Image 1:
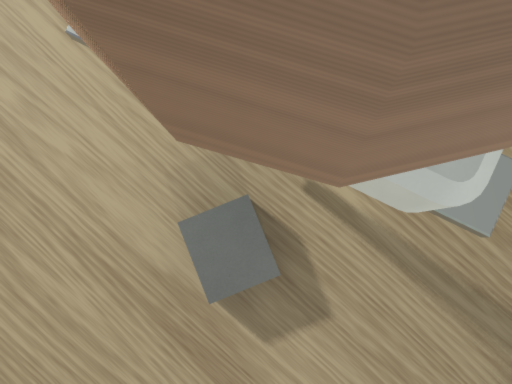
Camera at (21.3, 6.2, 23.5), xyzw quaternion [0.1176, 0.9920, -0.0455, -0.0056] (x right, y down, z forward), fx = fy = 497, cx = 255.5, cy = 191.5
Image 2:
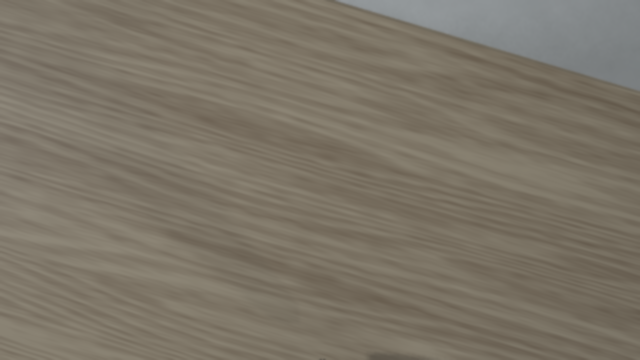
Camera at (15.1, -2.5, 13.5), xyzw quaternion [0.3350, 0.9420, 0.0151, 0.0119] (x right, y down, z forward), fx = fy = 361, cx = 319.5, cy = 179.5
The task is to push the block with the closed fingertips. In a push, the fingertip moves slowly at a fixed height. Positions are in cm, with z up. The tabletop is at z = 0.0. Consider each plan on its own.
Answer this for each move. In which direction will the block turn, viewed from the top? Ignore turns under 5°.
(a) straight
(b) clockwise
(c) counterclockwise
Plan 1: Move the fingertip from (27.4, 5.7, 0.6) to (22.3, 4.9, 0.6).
b
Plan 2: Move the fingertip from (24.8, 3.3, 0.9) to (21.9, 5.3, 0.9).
b
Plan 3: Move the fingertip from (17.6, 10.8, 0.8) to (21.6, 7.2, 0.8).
a
